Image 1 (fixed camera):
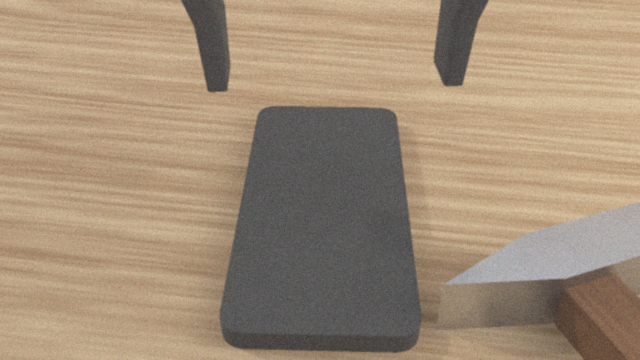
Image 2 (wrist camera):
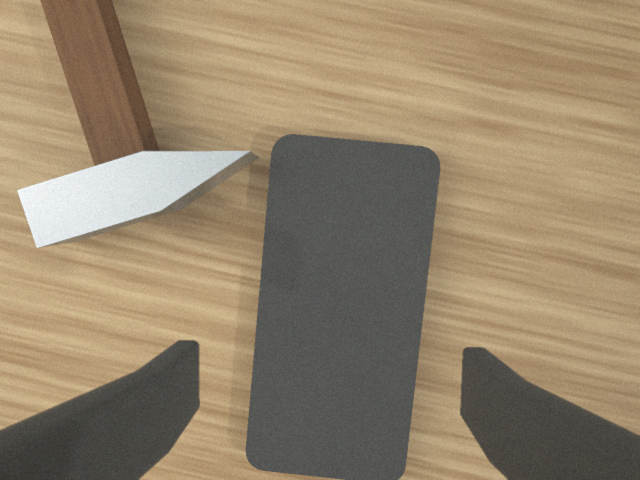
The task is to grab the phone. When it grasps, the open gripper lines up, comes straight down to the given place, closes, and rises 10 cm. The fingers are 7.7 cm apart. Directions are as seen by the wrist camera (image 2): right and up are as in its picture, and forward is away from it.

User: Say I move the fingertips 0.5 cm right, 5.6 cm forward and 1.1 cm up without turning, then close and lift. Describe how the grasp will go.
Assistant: It's held firmly, and lifts cleanly.
